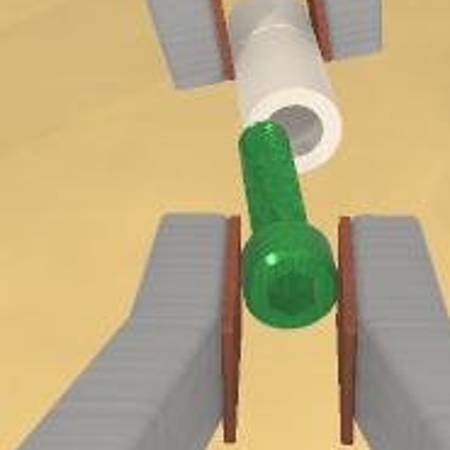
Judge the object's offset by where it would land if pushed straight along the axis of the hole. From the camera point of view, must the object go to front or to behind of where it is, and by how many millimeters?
To behind, 1.0 mm

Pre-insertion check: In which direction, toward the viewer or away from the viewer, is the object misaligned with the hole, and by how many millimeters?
Toward the viewer, 1.0 mm

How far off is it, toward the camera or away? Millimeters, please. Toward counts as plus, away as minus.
+1.0 mm

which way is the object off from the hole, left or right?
left

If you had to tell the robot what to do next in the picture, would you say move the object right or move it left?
I'd say move it right.
